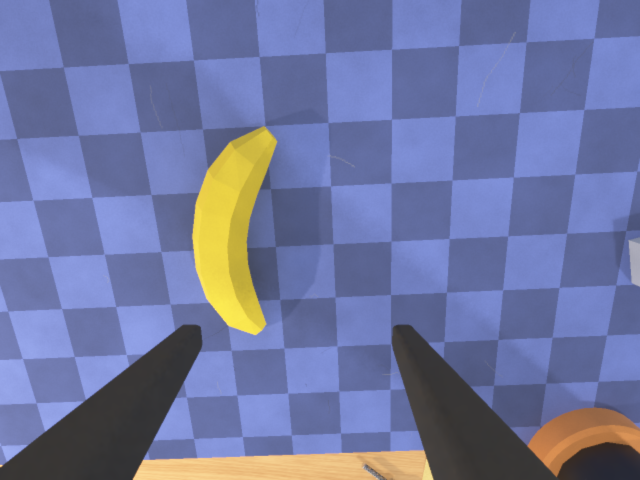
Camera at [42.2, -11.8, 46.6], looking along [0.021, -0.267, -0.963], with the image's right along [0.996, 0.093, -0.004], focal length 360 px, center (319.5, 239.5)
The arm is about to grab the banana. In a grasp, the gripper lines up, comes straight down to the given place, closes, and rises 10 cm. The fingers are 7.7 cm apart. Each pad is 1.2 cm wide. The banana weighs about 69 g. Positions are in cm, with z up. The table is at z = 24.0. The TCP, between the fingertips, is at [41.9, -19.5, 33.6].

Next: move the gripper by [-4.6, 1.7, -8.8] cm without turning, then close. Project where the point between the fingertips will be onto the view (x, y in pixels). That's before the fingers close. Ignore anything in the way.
[234, 232]

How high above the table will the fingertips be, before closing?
0.8 cm

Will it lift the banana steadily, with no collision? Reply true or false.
true

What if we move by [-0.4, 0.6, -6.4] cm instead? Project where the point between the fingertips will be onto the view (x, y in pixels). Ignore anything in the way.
[297, 267]

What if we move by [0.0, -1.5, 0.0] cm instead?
[294, 367]

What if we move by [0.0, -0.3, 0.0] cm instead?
[296, 342]

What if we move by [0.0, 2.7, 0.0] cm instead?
[302, 274]

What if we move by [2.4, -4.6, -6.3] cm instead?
[337, 352]

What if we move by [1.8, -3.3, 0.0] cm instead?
[332, 406]
